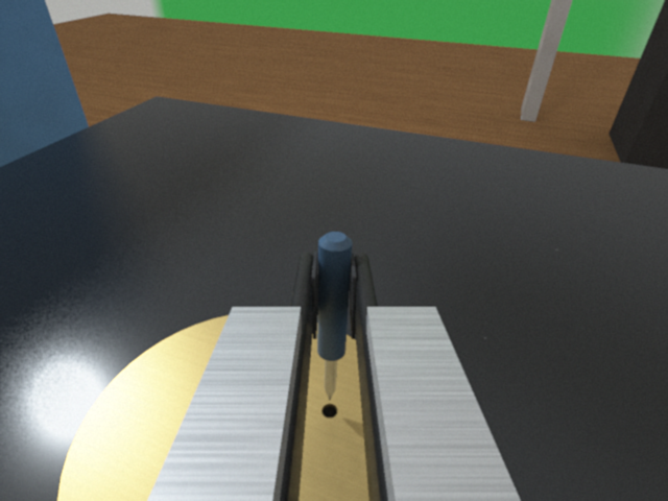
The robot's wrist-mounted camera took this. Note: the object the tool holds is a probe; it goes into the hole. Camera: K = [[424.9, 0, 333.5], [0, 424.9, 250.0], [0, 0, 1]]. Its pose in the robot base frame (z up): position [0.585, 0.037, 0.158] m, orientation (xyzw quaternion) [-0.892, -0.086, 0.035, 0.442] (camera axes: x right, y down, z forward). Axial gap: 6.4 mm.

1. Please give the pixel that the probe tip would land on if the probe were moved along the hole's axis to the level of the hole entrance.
(329, 408)

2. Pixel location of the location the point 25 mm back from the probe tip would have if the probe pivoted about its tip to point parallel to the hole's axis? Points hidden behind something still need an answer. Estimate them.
(330, 359)

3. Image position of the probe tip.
(329, 399)

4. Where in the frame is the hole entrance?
(329, 410)

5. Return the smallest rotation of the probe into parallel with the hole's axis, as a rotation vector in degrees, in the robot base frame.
[5, 0, 0]

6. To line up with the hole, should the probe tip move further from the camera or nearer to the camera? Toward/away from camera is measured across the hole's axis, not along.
nearer

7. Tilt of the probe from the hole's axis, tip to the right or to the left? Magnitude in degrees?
1 degree left

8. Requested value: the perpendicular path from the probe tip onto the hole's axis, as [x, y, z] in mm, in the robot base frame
[0.2, -0.9, 0.0]

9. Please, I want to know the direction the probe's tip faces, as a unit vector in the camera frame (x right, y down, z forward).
[-0.03, 0.85, 0.53]

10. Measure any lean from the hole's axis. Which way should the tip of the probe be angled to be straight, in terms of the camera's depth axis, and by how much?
Away from the camera, 5°

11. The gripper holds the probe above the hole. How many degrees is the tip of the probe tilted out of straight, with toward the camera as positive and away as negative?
+5°

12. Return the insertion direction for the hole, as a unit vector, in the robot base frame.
[0.00, 0.00, -1.00]

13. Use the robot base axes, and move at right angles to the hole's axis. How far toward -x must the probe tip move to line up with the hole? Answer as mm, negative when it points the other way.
-0.2
